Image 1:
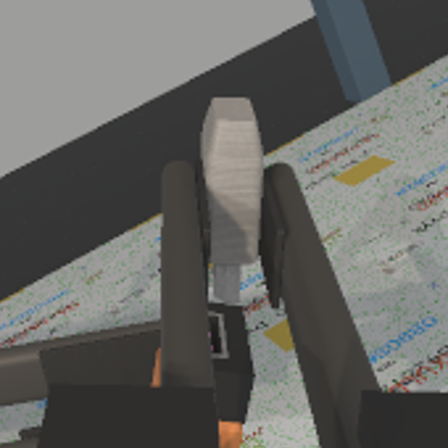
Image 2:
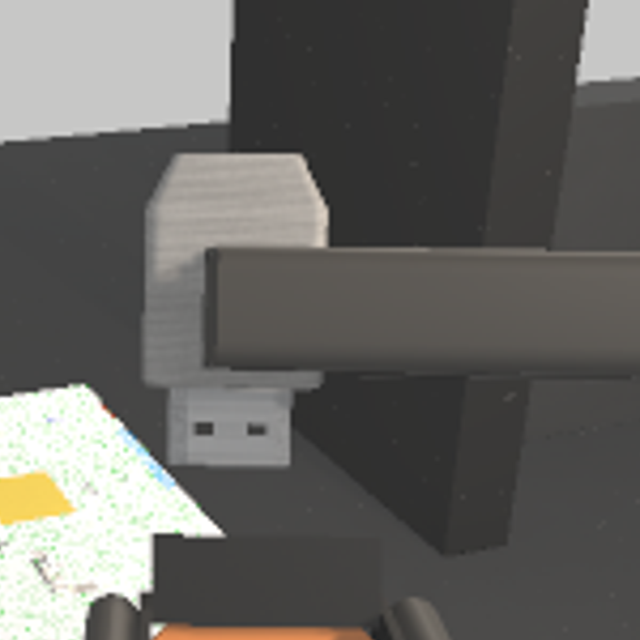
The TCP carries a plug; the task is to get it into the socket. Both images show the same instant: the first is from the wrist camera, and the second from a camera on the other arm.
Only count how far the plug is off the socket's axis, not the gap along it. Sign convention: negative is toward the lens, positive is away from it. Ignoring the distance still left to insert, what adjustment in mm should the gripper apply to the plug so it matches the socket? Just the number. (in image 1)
-4.0

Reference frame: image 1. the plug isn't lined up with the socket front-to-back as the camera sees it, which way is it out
back, away from the camera

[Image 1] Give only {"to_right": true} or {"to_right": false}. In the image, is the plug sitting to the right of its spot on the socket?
{"to_right": true}

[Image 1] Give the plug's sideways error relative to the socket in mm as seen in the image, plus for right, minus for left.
+1.4 mm

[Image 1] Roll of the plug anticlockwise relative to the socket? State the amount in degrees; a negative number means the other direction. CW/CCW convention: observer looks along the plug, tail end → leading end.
0.0

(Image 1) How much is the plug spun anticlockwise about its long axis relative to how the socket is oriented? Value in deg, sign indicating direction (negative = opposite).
0.0

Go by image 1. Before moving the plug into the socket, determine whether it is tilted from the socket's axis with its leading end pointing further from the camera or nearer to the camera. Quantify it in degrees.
Further, 1.4°

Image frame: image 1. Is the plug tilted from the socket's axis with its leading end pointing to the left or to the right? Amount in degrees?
Right, 6.9°

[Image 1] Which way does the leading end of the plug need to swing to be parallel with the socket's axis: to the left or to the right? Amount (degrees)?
Left, 6.9°
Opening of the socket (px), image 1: (207, 333)
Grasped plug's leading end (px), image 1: (224, 285)
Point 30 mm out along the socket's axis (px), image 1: (235, 185)
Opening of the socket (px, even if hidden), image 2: (261, 538)
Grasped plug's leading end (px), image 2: (228, 465)
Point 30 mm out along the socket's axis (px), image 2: (265, 276)
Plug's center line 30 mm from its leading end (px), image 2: (235, 201)
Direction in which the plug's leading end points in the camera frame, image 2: [-0.02, 0.99, 0.11]
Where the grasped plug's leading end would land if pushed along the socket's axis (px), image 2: (227, 538)
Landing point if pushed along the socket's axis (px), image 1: (217, 324)

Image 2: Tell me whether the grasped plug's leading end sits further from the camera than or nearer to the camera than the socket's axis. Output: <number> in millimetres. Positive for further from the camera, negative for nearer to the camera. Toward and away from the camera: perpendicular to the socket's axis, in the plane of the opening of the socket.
1.7

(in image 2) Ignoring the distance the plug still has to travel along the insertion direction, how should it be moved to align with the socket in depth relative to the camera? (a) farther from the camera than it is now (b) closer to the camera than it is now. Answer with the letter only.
b
